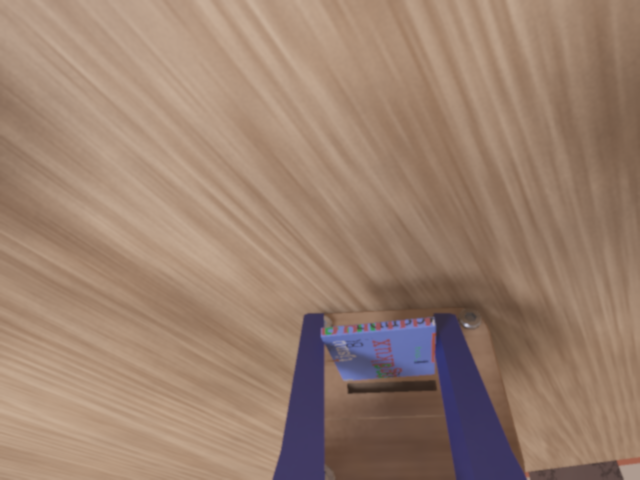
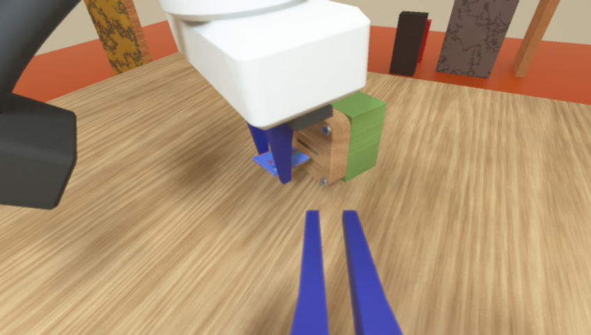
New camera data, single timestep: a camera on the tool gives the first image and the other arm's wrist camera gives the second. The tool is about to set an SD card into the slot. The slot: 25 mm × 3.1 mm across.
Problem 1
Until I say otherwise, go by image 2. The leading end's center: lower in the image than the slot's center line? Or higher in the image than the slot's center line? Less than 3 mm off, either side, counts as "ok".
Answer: ok

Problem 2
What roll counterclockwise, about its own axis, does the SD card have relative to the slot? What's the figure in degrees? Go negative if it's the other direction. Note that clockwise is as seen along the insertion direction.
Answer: 0

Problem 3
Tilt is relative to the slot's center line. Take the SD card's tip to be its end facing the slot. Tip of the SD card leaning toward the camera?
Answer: No

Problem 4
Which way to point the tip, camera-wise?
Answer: Toward the camera.

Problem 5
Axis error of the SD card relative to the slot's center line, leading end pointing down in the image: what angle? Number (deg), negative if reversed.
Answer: 1

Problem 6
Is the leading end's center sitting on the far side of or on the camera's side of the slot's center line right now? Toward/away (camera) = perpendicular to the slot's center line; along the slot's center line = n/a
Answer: camera's side

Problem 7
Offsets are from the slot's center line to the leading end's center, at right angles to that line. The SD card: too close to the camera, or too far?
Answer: Too close
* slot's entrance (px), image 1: [391, 386]
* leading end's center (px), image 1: [388, 373]
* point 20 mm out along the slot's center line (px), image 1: [394, 354]
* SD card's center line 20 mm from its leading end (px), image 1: [381, 347]
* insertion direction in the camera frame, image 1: [0.08, 0.64, 0.77]
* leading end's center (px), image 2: [298, 151]
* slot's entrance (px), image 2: [307, 146]
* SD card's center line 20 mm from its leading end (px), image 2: [276, 160]
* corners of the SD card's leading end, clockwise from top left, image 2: [287, 143], [310, 157], [310, 160], [287, 146]
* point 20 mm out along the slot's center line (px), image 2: [284, 156]
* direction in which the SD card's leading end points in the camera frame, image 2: [0.74, -0.35, 0.58]
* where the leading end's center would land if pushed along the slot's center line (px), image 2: [308, 147]
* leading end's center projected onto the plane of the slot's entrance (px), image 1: [387, 387]
